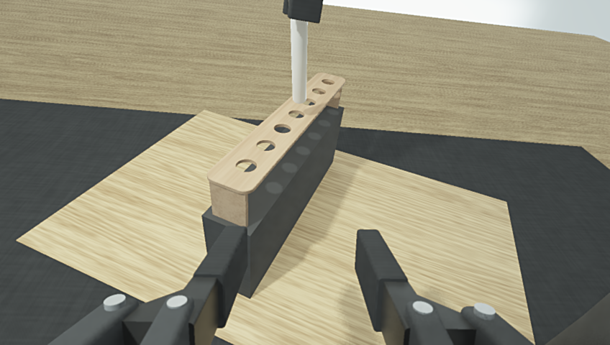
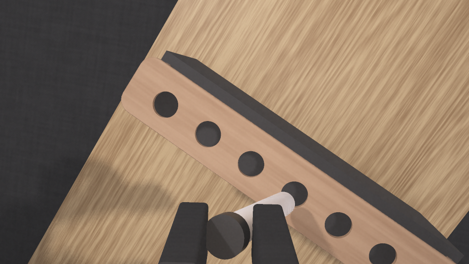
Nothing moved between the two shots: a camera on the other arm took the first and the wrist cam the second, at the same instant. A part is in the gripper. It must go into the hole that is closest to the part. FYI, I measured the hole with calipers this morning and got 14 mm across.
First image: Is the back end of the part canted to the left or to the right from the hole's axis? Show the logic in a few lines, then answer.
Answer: Tip at (299, 99)
50 mm back along its center line: (299, 42)
If it were straight, that would be at (306, 35)
The difference has a component of 6.2 px to the left
At about 1.43 px/mm, that's 6.2 / 1.43 = 4.3 mm
Its back end leans asin(4.3 / 50) = 5° that way, so its tip points to the right
=> left
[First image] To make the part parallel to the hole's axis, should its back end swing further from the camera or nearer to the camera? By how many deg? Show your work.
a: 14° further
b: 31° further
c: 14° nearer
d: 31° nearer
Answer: If it were straight, the part would be seen about 64° from end-on
It's seen about 50° from end-on
Its back end leans 64 - 50 = 14° nearer to the camera, so its tip points further from the camera
=> a
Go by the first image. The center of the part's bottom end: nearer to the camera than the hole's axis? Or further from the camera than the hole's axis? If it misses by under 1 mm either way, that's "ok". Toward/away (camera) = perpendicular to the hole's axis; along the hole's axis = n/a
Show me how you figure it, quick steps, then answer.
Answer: The first image: tip at (299, 99), hole at (296, 114)
The second image: tip at (283, 203), hole at (294, 194)
Let g be the gap along the axis, d the offset away from the first image's camera, and s the offset to the right in the first image
s ≈ 1.2 mm
In the first image it looks 11.9 mm out along the axis: 0.88 g + 0.48 d = 11.9
In the second image it looks -5.2 mm across the axis (right is positive): 0.96 d - 0.29 s = -5.2
Solving: g = 16.3 mm, d = -5.1 mm
=> nearer
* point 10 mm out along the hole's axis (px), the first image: (297, 103)
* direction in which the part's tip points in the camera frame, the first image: [-0.01, 0.60, 0.80]
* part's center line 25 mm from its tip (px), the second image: (270, 210)
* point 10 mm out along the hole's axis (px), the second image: (294, 199)
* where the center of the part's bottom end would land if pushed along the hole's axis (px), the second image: (284, 194)
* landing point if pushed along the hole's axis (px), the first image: (297, 117)
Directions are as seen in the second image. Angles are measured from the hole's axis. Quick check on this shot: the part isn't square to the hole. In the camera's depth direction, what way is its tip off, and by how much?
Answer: Away from the camera, 9°
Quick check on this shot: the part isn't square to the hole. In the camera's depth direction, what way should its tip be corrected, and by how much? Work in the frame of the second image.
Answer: Toward the camera, 9°
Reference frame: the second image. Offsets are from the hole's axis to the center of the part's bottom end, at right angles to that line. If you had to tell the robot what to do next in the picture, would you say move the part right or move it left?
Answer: I'd say move it right.
